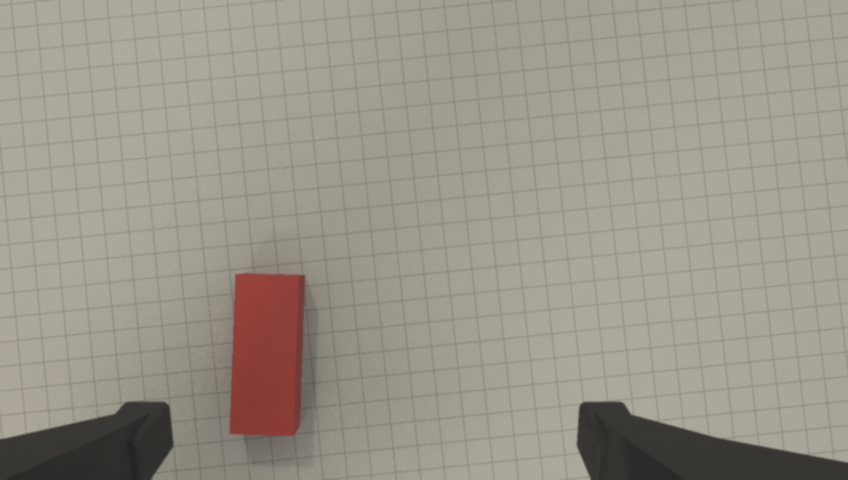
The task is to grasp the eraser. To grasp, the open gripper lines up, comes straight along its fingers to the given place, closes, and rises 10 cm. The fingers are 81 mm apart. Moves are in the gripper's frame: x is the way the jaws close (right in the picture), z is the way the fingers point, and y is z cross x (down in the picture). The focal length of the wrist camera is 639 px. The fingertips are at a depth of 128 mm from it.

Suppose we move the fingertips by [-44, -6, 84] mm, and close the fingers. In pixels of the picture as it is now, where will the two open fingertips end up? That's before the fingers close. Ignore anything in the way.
[135, 275] and [384, 274]

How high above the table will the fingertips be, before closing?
18 mm

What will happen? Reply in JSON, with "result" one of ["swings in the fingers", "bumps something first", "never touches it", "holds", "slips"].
{"result": "never touches it"}
